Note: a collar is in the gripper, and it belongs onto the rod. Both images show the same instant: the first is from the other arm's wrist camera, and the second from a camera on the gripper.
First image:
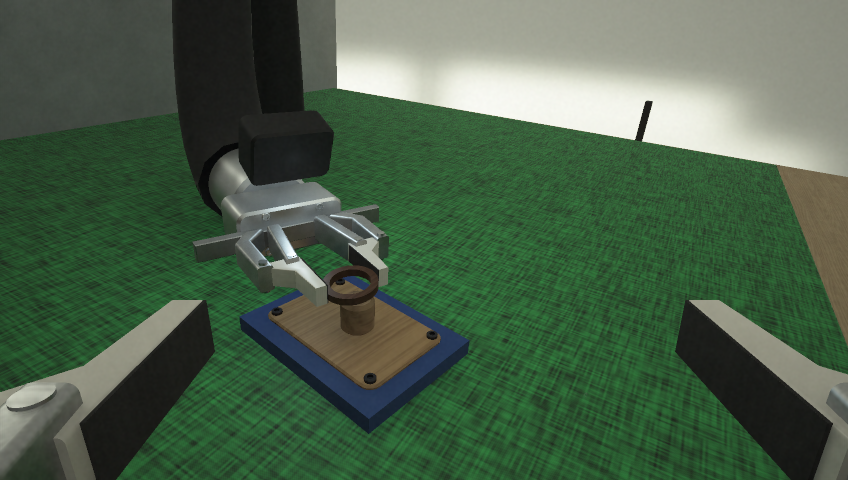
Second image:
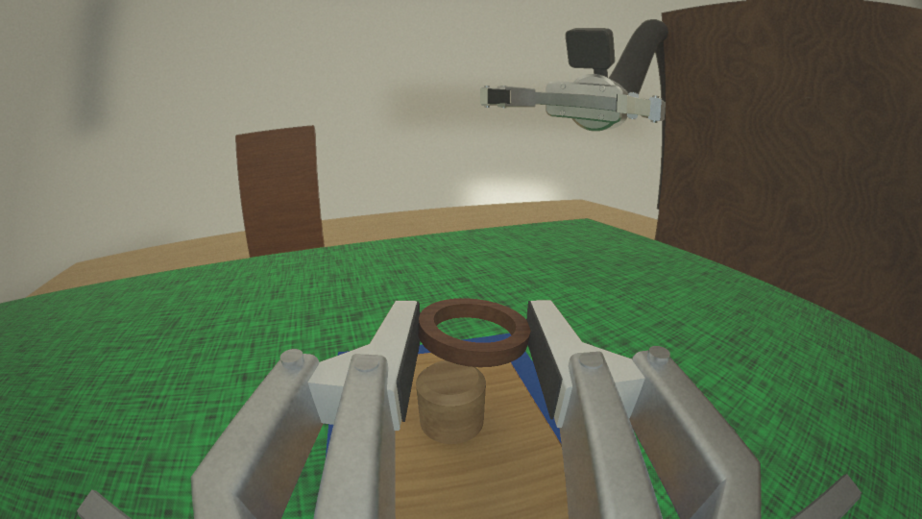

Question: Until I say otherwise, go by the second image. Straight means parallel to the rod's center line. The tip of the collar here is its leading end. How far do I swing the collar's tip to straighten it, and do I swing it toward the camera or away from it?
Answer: 2.6°, away from the camera

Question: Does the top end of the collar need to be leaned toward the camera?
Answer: Yes

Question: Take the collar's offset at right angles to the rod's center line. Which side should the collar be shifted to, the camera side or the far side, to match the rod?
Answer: The camera side, 3.9 mm.

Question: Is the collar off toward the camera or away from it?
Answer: away

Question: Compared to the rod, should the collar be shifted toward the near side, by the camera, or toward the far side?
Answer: Toward the near side, 3.9 mm.

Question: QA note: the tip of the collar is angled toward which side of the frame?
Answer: Left

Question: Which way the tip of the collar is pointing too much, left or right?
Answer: It points too much to the left.

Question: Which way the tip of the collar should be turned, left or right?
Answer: It should be turned to the right.

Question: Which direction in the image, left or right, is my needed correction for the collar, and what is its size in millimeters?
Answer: Left, 5.9 mm
